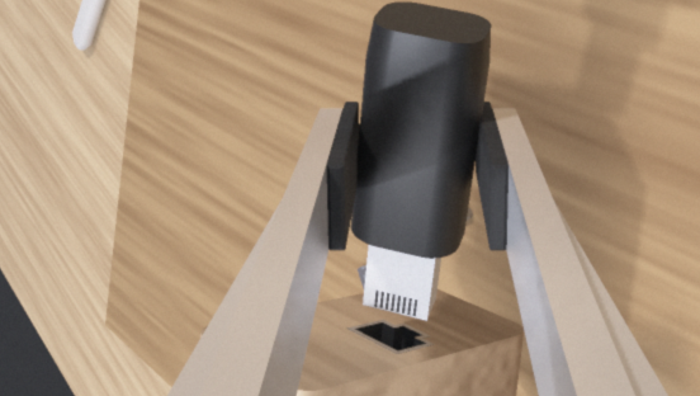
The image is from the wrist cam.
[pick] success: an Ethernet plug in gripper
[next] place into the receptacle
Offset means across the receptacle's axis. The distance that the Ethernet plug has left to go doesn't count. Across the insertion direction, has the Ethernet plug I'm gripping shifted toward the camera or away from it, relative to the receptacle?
It has shifted toward the camera.

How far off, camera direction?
3.5 mm too close to the camera.

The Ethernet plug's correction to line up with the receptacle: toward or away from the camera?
Away

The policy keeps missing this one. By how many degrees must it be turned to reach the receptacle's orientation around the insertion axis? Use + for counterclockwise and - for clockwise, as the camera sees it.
-34°

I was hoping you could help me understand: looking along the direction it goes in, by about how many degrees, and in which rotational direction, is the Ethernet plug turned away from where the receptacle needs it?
34° counterclockwise

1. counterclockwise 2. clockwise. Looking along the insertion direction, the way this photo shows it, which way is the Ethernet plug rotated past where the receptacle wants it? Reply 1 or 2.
1

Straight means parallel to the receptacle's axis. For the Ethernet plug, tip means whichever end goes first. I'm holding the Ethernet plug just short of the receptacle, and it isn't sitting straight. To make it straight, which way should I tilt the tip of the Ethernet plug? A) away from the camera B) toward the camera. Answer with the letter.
B

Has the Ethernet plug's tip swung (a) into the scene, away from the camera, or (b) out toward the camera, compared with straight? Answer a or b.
a

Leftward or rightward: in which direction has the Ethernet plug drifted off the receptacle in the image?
Rightward

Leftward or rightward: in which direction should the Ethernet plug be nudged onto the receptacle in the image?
Leftward
